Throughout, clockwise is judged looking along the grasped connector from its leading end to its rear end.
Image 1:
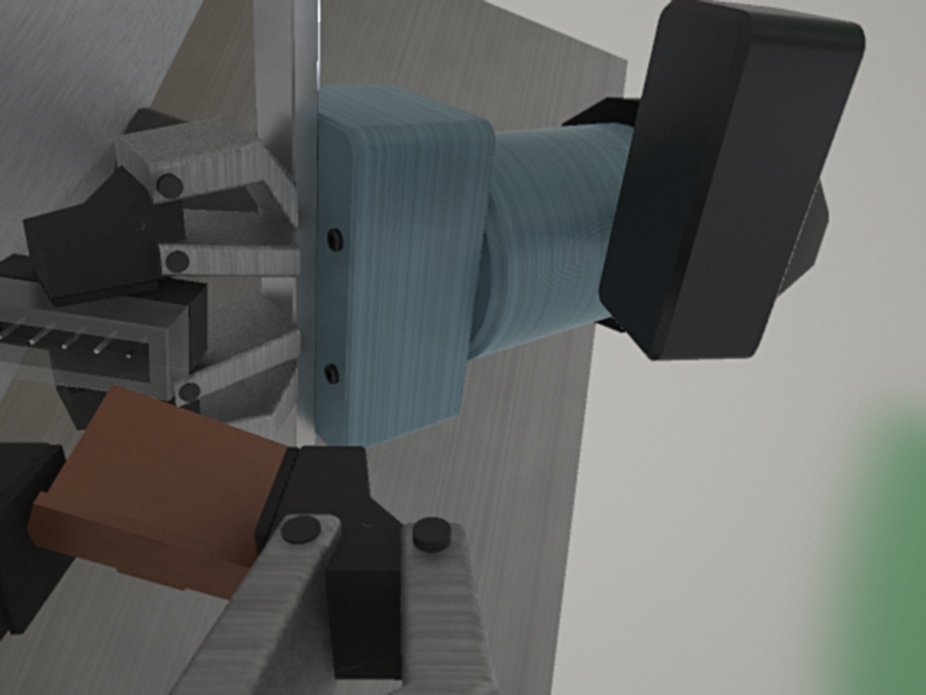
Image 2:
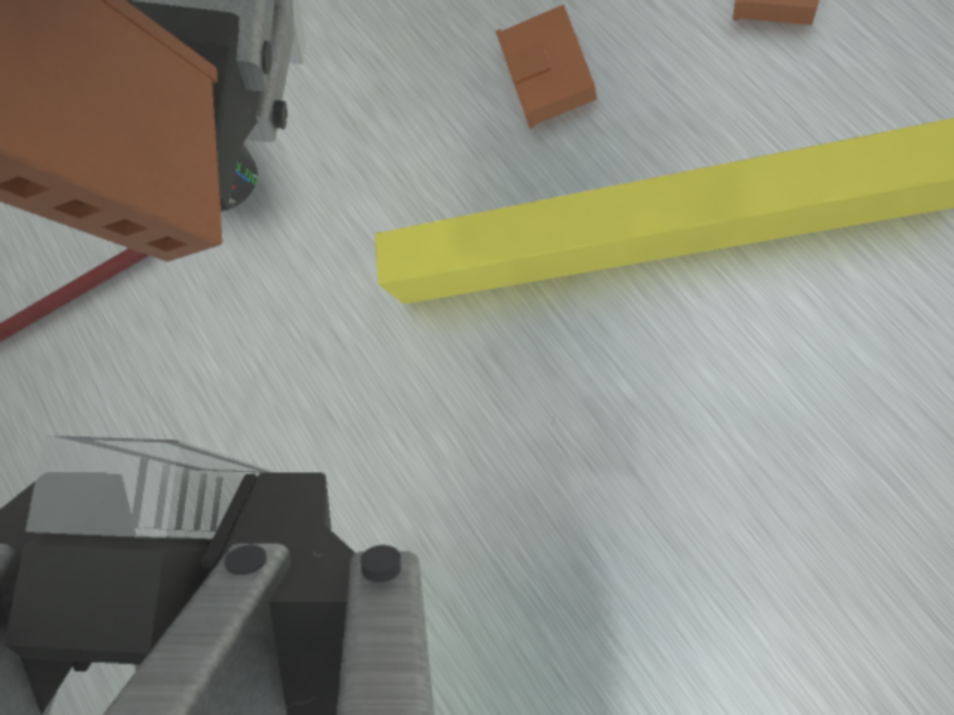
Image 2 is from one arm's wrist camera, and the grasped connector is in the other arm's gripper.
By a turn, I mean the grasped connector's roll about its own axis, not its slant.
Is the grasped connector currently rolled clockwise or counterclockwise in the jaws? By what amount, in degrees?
27° counterclockwise
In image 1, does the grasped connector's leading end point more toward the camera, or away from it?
away
